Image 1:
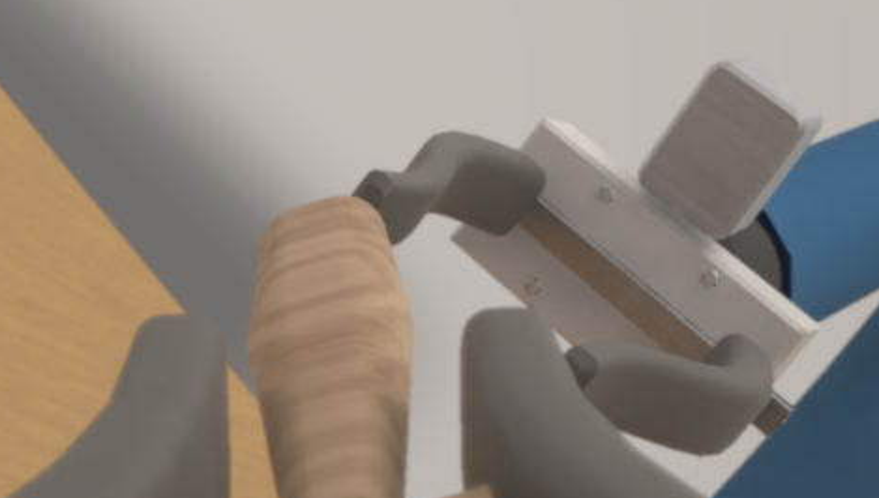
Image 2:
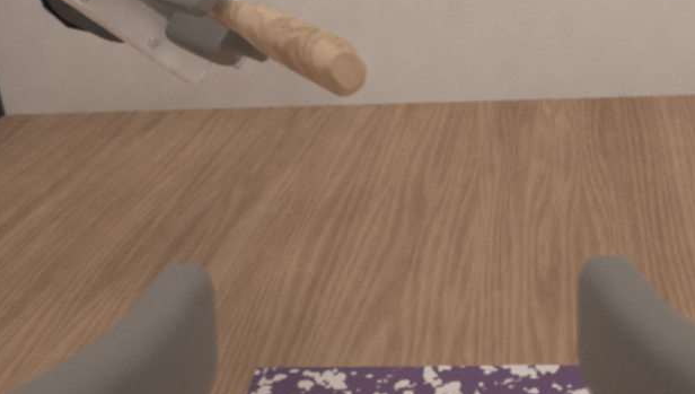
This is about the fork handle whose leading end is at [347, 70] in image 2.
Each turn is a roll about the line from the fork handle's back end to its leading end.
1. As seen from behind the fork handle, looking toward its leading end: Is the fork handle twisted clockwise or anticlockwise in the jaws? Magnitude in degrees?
Anticlockwise, 15°
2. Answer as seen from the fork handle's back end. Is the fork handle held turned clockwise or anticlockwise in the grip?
Anticlockwise
